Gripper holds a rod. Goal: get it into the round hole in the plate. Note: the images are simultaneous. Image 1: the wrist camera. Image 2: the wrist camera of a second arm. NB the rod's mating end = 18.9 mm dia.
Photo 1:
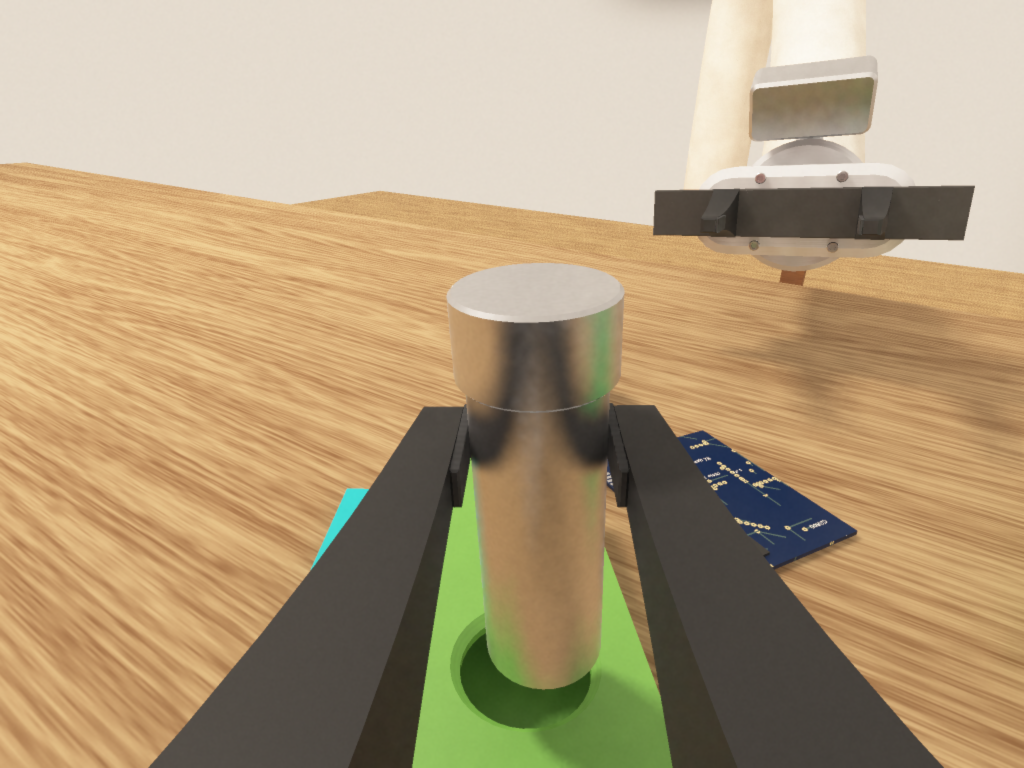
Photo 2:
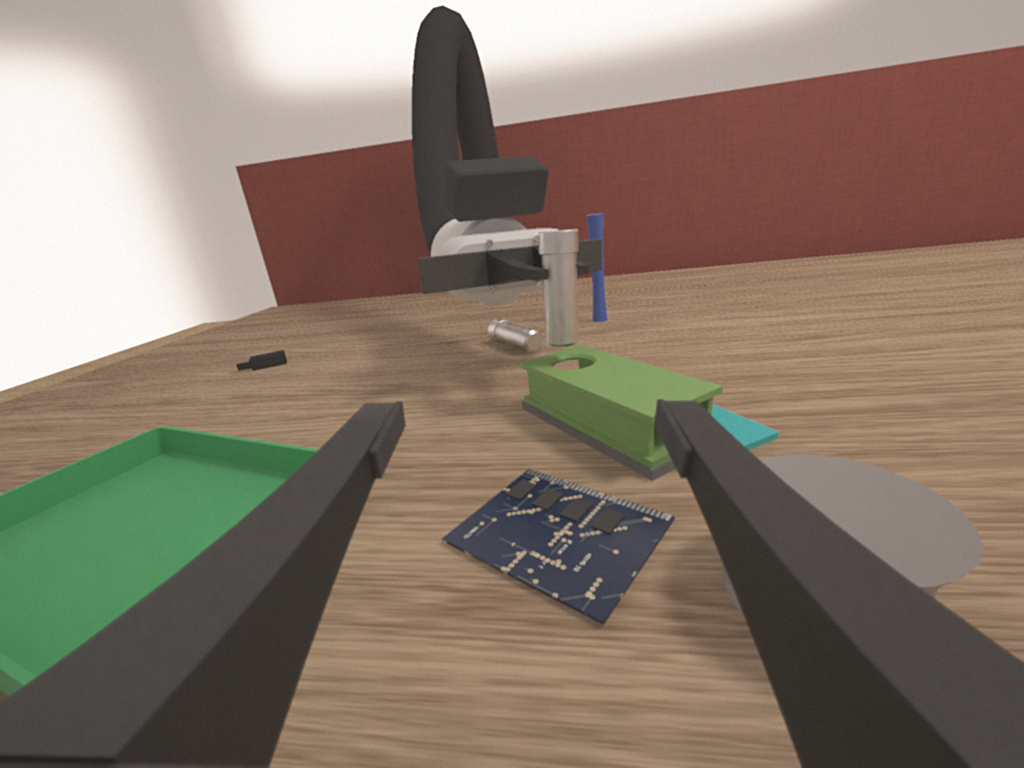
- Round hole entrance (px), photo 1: (525, 660)
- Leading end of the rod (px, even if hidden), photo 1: (544, 646)
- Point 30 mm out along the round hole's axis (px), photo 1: (530, 530)
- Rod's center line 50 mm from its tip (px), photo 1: (537, 380)
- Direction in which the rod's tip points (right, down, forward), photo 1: [0.04, 0.89, 0.45]
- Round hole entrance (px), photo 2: (572, 361)
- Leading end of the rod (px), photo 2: (562, 343)
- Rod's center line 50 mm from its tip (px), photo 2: (559, 255)
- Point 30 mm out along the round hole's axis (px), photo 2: (569, 310)
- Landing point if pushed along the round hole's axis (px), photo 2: (563, 360)
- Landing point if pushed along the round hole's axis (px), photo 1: (541, 688)

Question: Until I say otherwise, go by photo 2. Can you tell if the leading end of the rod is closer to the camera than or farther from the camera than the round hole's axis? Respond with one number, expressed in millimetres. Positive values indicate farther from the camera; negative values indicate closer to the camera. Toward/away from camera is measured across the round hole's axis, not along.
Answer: 3.6

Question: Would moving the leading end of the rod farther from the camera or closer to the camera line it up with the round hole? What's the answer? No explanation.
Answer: Closer

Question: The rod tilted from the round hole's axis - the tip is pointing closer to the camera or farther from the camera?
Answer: Closer

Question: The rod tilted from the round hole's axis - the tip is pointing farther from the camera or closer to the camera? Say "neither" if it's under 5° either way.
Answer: neither

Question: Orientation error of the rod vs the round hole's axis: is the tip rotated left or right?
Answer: Left
